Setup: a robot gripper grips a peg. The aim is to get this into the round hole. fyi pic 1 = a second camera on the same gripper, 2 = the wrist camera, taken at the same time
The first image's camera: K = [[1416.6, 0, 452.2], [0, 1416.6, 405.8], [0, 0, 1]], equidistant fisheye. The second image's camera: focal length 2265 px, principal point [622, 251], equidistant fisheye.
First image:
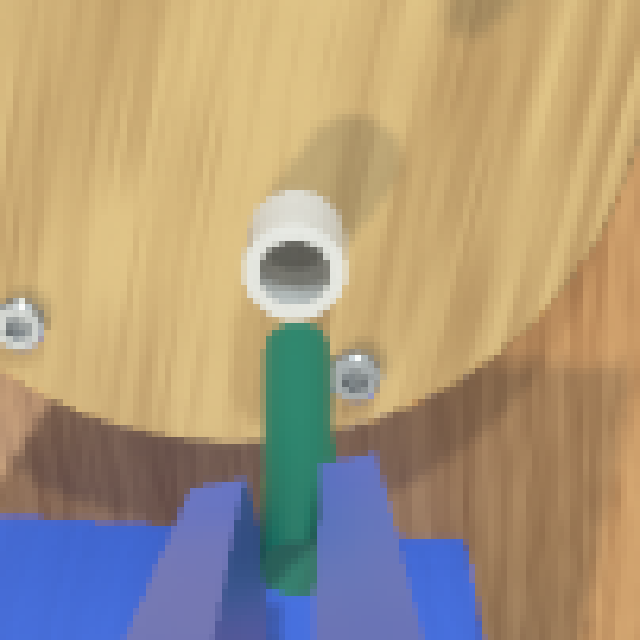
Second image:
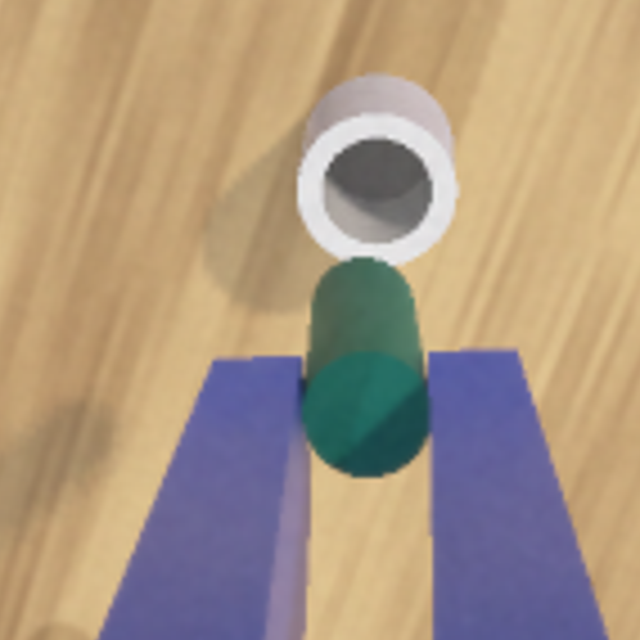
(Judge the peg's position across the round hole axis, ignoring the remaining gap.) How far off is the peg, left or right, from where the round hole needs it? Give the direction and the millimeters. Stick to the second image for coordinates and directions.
0.7 mm left
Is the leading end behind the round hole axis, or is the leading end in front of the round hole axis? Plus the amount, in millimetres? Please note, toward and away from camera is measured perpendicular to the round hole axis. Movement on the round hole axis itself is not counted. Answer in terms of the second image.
0.9 mm behind
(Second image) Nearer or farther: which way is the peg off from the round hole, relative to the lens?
Farther
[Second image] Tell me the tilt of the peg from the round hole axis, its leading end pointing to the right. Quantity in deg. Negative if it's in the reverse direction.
-1
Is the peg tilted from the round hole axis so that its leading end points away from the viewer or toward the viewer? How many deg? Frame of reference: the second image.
10° away
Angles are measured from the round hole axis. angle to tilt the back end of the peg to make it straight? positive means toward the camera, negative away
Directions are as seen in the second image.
-10°
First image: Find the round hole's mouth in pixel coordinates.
[294, 273]
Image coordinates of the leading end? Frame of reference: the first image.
[297, 348]
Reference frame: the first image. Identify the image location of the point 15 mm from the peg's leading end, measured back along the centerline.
[298, 449]
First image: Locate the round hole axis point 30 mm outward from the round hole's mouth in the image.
[290, 401]
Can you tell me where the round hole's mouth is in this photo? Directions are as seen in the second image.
[377, 191]
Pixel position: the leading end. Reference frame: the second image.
[363, 307]
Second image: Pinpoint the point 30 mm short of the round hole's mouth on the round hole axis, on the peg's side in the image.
[374, 344]
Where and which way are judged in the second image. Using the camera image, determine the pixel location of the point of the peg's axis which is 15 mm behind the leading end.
[364, 355]
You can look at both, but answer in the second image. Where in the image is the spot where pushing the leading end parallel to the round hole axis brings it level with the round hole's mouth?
[366, 204]
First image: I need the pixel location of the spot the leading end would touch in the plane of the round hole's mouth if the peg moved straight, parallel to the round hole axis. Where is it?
[299, 264]
